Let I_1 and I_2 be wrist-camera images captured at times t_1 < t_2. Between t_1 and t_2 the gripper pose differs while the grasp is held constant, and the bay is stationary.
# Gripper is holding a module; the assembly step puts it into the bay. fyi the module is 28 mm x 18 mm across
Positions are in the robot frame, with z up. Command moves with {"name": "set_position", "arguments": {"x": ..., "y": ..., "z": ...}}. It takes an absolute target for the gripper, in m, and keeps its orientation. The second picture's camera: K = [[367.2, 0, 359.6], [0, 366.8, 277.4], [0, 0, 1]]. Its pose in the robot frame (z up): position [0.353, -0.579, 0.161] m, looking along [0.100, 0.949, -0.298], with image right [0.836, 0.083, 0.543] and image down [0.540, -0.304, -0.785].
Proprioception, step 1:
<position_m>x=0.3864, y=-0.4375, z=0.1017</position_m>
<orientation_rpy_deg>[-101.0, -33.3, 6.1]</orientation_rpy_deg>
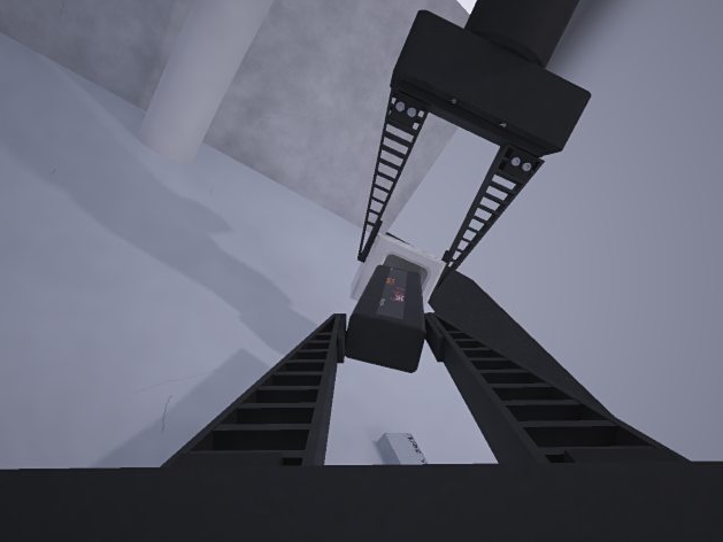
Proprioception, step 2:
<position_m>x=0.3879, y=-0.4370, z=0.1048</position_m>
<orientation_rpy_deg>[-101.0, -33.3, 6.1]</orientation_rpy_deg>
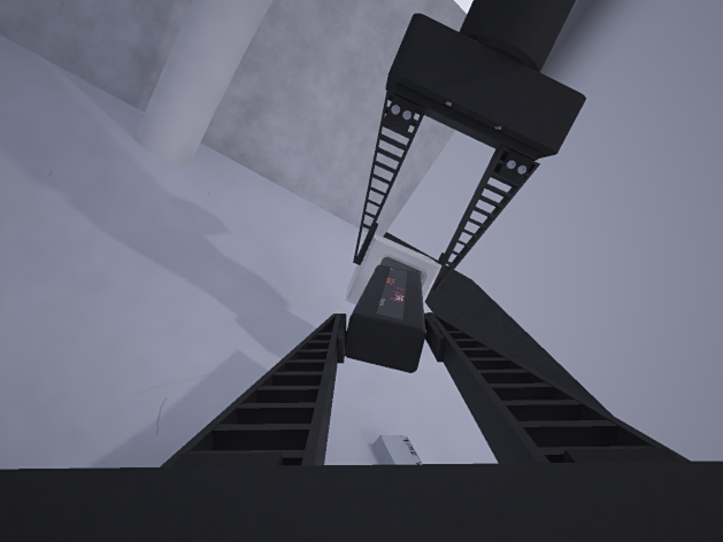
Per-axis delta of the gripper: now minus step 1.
x=0.0015, y=0.0005, z=0.0031
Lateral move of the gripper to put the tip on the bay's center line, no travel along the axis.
{"name": "set_position", "arguments": {"x": 0.3921, "y": -0.4368, "z": 0.1058}}
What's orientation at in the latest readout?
[-101.0, -33.3, 6.1]
